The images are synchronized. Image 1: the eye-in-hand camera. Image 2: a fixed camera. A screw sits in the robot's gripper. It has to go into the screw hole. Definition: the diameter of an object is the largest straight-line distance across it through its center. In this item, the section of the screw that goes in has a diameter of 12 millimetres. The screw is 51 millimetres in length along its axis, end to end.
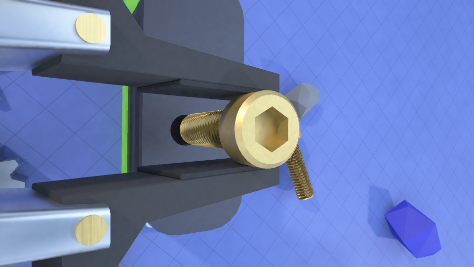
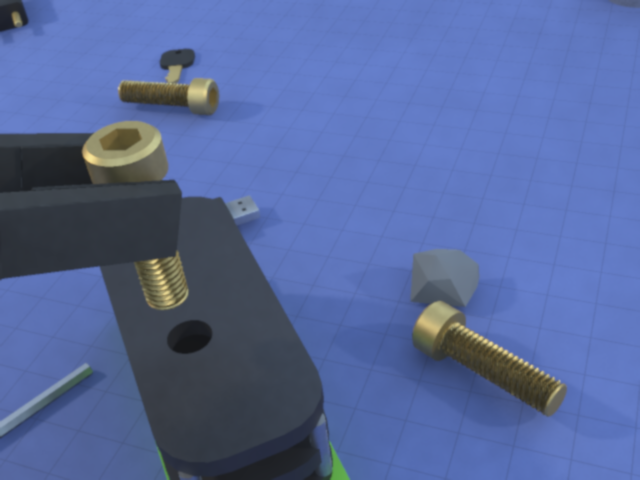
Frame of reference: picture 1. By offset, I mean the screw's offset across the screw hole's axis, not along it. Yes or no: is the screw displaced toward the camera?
Yes
